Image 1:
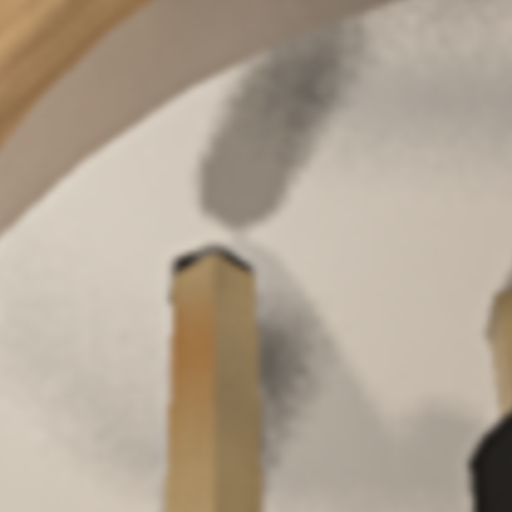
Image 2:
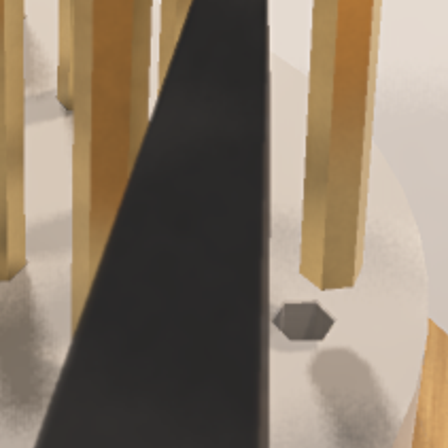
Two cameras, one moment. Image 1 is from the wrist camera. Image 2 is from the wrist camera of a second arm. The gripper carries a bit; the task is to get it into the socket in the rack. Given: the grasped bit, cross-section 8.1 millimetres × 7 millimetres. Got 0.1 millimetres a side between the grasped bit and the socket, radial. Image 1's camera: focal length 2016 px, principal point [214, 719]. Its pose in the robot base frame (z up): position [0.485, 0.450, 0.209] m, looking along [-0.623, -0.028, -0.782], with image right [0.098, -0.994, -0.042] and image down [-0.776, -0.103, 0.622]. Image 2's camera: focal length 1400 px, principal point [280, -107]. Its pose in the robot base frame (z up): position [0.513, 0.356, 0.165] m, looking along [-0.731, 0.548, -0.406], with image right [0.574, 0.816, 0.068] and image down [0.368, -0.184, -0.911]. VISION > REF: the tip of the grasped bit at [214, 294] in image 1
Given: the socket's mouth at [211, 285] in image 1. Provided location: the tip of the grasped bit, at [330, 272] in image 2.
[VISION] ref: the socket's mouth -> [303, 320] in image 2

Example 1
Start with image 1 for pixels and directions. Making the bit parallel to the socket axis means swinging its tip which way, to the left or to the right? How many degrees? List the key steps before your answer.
Tip at [214, 294]
30 mm back along its center line: [214, 479]
If it were straight, that would be at [197, 478]
The difference has a component of 16.9 px to the right
At about 13.37 px/mm, that's 16.9 / 13.37 = 1.3 mm
Its rear end leans asin(1.3 / 30) = 2° that way, so its tip points to the left
So: 2° right
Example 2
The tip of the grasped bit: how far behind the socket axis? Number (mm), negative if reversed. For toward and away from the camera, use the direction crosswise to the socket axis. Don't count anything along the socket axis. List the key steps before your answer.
Image 1: tip at [214, 294], socket at [211, 285]
Image 2: tip at [330, 272], socket at [303, 320]
Let g be the gap along the axis, d the offset away from image 1's camera, and s the offset to the right in image 1
s ≈ 0.3 mm
In image 1 it looks 0.7 mm out along the axis: 0.45 g + 0.9 d = 0.7
In image 2 it looks 6.0 mm out along the axis: 0.76 g + 0.5 d - 0.42 s = 6.0
Solving: g = 11.2 mm, d = -4.8 mm
So: -4.8
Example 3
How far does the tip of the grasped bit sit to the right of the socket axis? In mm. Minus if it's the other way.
0.3
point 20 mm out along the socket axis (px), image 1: [201, 393]
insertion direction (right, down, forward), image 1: [0.04, -0.62, 0.78]
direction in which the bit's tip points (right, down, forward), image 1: [0.00, -0.63, 0.78]
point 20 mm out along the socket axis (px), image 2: [315, 195]
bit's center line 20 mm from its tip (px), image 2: [338, 141]
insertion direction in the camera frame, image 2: [-0.07, 0.91, 0.41]
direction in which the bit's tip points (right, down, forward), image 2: [-0.03, 0.90, 0.43]
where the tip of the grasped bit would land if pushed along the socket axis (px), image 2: [323, 342]
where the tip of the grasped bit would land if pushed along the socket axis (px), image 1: [219, 238]
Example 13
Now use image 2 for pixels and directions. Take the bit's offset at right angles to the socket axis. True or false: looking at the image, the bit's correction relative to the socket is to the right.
False
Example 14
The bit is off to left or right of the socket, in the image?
Right
